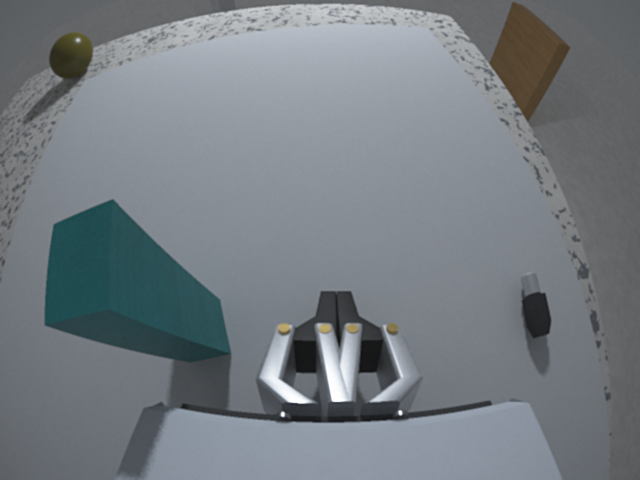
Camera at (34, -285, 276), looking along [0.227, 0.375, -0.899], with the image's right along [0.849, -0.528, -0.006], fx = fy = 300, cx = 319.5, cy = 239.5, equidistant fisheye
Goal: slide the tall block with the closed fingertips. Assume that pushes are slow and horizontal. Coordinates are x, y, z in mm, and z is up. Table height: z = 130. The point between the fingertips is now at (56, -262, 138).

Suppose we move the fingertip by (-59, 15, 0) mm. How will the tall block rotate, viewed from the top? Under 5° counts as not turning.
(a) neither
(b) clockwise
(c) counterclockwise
b

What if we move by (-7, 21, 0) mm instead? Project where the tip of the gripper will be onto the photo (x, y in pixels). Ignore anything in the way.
(298, 280)

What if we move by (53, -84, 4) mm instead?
(515, 380)
